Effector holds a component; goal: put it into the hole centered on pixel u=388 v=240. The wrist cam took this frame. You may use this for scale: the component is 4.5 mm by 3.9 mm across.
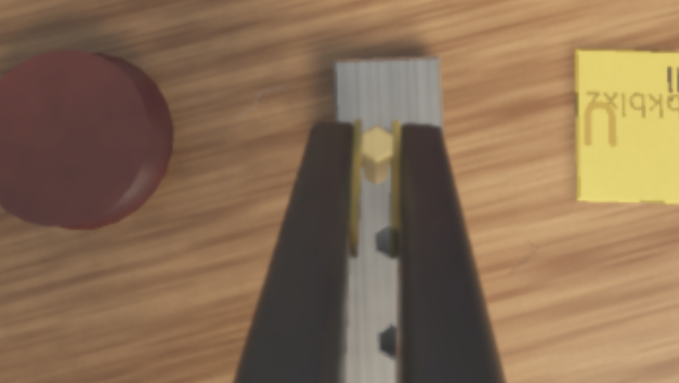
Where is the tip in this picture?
(375, 172)
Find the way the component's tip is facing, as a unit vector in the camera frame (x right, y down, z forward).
[0.00, 0.26, 0.97]
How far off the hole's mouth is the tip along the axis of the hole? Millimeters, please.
Hard to tell when looking along the axis: roughly 4 to 21 mm. A look from the side would help.
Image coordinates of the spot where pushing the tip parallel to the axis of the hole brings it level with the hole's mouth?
(376, 172)
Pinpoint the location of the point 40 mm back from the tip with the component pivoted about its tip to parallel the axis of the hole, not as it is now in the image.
(372, 169)
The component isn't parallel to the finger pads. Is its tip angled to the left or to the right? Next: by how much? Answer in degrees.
0 deg
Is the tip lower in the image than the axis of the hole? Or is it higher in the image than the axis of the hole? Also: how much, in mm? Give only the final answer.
higher, 12.1 mm
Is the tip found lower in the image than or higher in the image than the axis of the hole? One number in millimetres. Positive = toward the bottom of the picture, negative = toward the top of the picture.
-12.1
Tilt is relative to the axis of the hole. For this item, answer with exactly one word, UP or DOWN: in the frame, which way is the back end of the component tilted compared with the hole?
UP
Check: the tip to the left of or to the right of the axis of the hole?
left
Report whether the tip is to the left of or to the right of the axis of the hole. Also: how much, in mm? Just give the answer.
left, 2.3 mm
